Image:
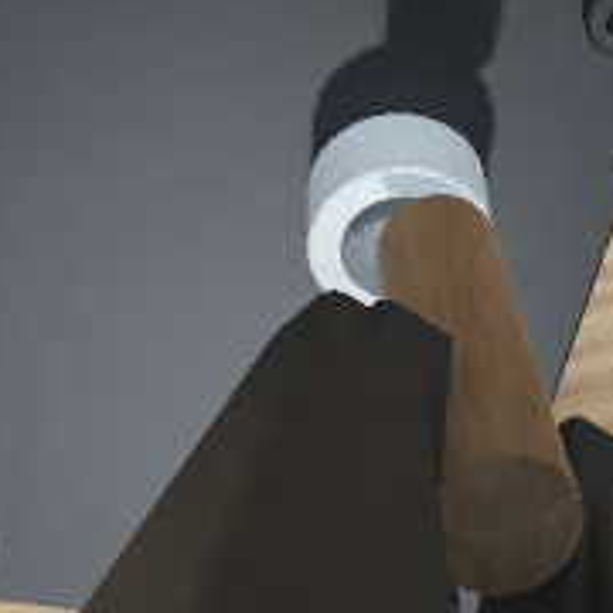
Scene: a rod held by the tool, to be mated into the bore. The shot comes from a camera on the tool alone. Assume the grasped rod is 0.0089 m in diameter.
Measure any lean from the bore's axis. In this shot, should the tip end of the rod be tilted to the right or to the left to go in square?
It should be tilted to the right.
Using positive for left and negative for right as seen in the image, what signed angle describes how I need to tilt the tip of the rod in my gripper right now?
-3°
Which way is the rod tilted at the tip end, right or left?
Left
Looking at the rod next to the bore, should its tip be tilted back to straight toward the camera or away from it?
Its tip should be tilted back toward the camera.
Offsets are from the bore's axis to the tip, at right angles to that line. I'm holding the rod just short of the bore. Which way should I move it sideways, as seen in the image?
Left.
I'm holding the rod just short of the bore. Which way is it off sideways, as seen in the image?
Right.
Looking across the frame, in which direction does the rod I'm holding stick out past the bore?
To the right.
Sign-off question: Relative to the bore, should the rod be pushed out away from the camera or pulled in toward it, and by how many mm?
Out away from the camera, 2.9 mm
